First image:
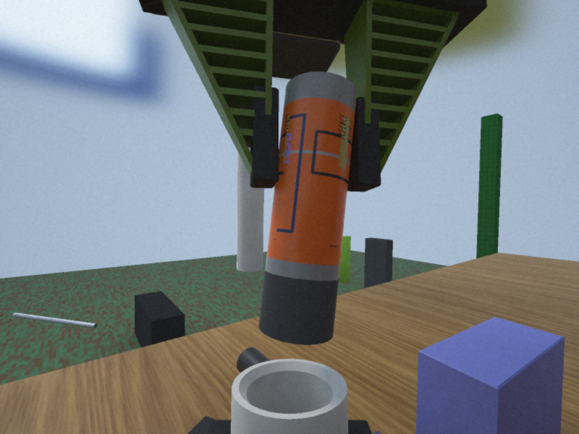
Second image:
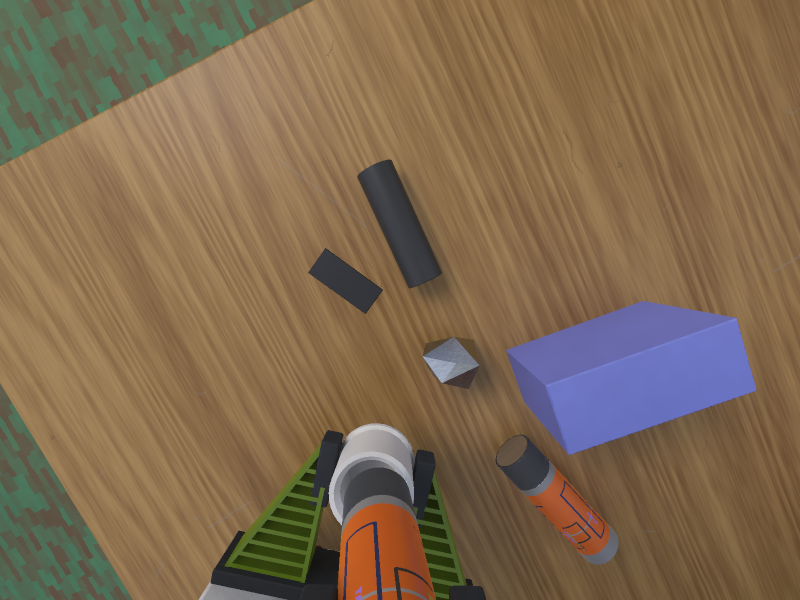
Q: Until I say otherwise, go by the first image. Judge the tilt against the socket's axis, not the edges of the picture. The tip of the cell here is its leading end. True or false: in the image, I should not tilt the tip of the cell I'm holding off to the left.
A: True
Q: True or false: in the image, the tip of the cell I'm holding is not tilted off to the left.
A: False
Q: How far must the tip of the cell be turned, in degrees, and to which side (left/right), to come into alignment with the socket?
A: 6 degrees, right
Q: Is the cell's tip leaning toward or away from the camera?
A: It's leaning away from the camera.
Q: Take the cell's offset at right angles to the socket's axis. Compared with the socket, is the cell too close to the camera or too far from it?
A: Too far
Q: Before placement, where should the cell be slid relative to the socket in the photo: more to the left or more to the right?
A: It should be slid more to the left.
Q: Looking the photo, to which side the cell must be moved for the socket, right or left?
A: Left
